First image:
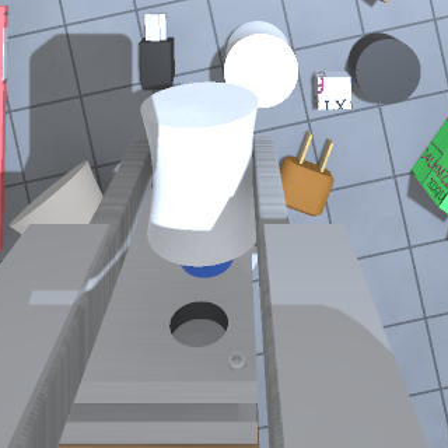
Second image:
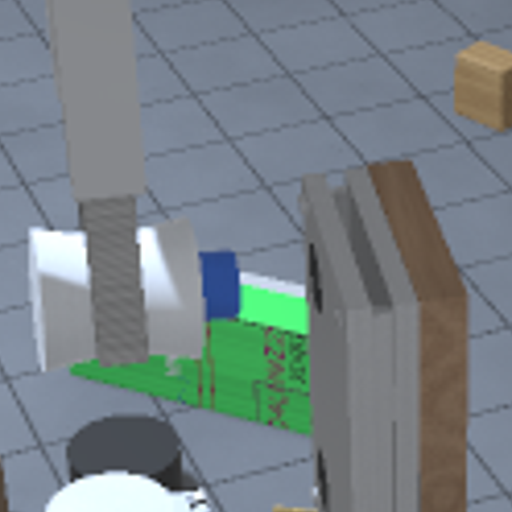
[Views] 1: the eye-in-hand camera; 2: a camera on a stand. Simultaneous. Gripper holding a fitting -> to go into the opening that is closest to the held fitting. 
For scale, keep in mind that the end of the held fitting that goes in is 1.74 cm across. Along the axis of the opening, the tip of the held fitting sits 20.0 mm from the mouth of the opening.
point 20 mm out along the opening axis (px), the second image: (236, 288)
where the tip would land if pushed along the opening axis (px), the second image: (313, 274)
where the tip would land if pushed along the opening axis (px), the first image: (207, 322)
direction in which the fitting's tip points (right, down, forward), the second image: [0.98, -0.10, 0.18]
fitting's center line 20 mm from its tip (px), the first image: (204, 196)
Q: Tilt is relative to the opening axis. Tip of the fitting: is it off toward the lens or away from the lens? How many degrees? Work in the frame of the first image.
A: Away from the lens, 3°
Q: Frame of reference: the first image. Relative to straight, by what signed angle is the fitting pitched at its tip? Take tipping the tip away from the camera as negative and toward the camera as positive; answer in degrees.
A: -3°
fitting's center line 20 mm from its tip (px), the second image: (156, 290)
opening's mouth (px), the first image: (199, 322)
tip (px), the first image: (207, 258)
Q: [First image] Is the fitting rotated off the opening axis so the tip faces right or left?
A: right
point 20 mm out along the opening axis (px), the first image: (199, 258)
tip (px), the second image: (235, 284)
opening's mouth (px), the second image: (315, 278)
